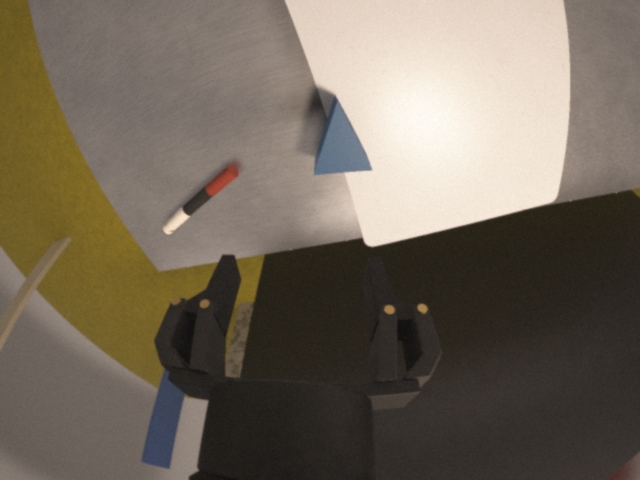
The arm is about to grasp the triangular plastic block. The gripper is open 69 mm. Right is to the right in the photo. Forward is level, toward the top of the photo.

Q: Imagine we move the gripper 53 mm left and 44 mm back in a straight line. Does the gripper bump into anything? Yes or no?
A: No
